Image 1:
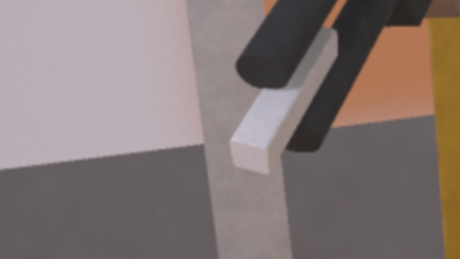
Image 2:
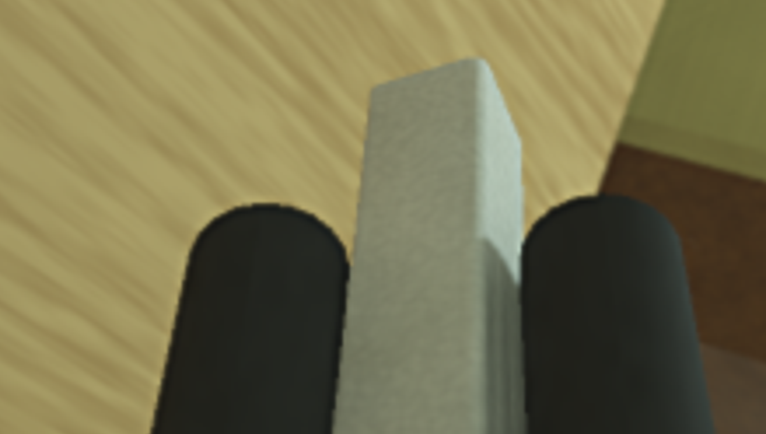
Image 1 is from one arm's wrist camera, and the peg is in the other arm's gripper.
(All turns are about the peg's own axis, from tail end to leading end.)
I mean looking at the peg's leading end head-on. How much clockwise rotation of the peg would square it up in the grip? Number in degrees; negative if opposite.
-18
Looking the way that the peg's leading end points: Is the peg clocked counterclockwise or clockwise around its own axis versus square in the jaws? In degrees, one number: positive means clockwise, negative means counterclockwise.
-18
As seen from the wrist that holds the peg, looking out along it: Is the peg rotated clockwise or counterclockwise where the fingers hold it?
counterclockwise
